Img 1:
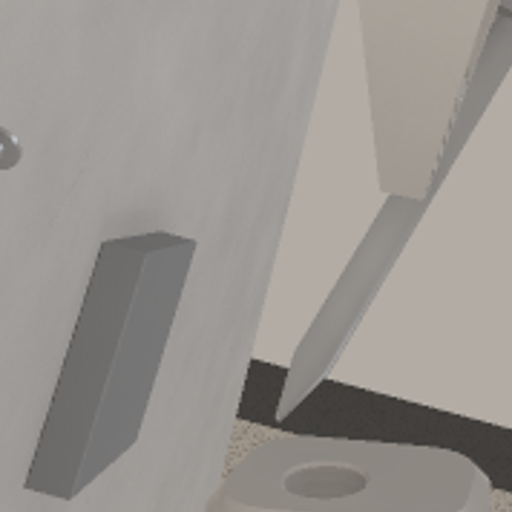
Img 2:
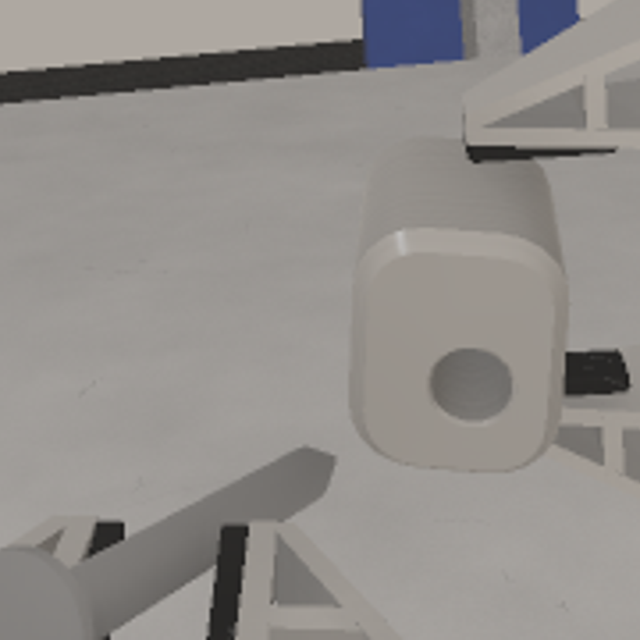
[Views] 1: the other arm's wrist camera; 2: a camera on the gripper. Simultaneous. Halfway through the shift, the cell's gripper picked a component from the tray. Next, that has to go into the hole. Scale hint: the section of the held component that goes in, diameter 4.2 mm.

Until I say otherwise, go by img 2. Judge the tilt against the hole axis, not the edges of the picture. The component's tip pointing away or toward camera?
away
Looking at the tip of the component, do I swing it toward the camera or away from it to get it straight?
Toward
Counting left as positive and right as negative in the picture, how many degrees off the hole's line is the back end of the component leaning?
17°
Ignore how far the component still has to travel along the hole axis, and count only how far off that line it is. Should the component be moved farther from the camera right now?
No
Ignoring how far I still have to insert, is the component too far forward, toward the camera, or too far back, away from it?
It's too far back.
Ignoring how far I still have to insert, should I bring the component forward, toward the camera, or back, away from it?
I should bring it forward.
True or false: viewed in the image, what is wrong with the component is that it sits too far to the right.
False
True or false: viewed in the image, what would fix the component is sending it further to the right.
True
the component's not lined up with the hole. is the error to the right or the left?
to the left
